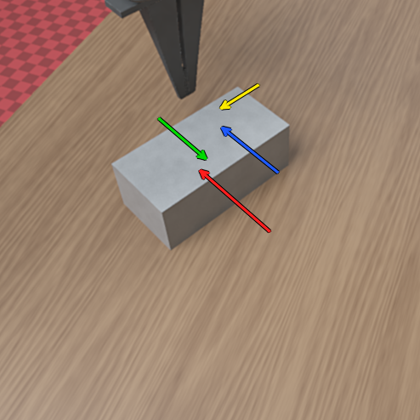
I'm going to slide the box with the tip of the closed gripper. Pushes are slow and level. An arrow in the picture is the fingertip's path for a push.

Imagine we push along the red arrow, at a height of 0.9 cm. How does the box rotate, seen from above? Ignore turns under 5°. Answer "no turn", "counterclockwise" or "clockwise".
no turn
